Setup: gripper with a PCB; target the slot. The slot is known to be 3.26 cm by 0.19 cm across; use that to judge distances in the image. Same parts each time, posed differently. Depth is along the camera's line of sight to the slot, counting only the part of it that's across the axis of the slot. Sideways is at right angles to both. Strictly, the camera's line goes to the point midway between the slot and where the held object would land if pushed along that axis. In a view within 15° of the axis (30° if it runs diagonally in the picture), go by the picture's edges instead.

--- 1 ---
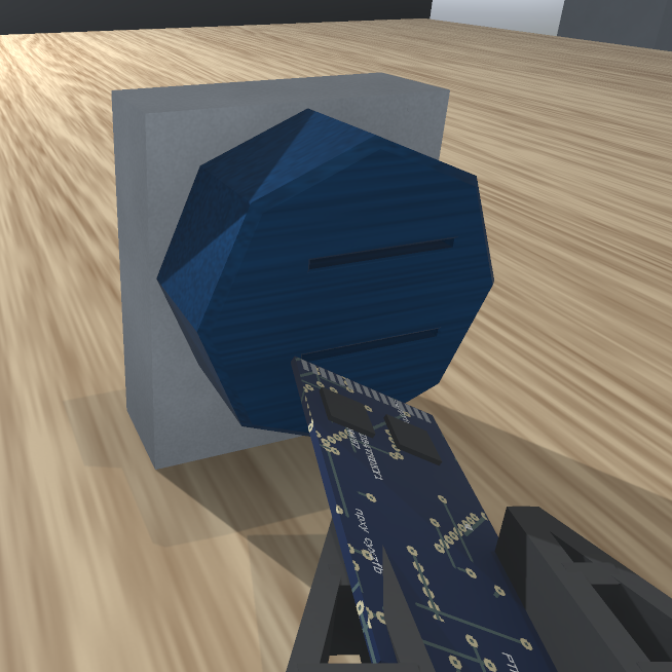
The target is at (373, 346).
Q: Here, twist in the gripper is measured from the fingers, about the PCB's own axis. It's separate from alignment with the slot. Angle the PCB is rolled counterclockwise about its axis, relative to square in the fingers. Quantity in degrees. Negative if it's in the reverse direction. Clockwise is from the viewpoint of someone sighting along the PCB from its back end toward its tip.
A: -26.1

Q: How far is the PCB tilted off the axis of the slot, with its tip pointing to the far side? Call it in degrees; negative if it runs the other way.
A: 13.5

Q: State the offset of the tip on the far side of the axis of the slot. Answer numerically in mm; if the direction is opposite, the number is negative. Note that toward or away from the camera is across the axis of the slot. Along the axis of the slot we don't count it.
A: -1.1
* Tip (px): (362, 388)
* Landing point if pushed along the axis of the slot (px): (344, 371)
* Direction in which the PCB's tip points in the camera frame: [0.00, -0.45, 0.89]

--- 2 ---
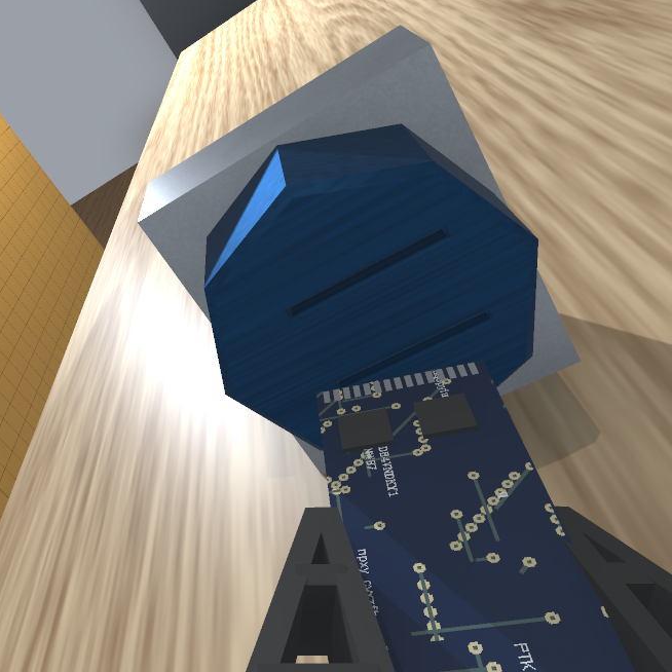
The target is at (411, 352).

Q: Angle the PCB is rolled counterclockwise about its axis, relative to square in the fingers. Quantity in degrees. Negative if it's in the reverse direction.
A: 17.8

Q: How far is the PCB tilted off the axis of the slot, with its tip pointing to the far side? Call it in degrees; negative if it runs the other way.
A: -0.4

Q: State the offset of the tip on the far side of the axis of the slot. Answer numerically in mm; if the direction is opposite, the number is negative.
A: 1.0
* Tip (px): (397, 379)
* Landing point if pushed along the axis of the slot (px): (392, 364)
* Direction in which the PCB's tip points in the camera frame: [0.09, -0.50, 0.86]

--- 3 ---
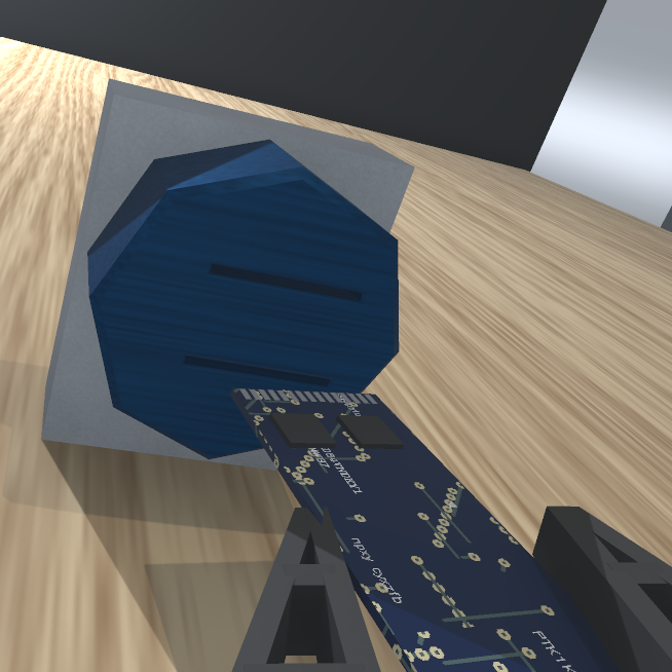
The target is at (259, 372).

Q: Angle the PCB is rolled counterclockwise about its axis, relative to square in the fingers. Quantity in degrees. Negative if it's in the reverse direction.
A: -13.4

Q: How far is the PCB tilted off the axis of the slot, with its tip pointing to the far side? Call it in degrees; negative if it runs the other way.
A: -5.6
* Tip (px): (304, 394)
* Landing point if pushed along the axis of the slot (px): (289, 366)
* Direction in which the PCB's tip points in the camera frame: [-0.28, -0.43, 0.86]

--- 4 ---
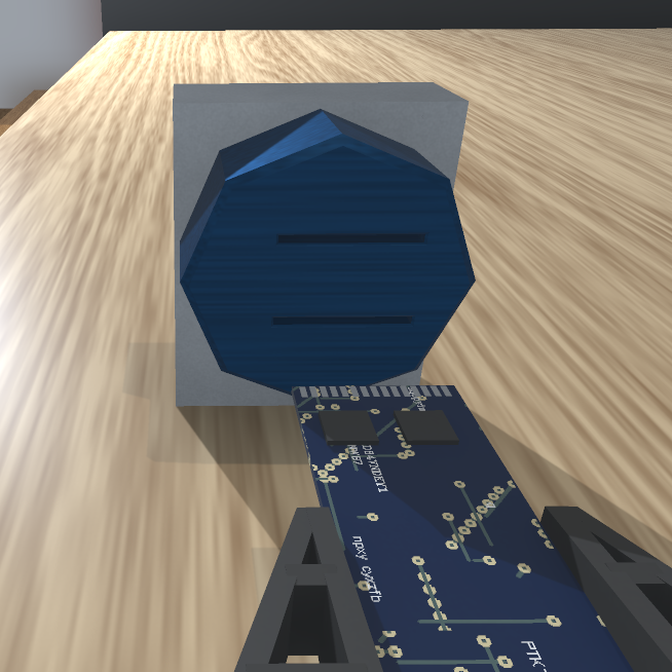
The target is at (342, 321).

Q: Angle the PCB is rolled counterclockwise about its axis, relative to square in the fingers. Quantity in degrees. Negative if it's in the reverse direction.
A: 0.0

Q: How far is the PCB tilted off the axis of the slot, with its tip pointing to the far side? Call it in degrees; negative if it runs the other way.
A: 0.0

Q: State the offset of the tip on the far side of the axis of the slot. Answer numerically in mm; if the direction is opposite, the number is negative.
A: 0.0
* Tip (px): (372, 388)
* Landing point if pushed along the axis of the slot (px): (342, 321)
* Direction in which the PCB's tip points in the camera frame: [0.00, -0.45, 0.89]
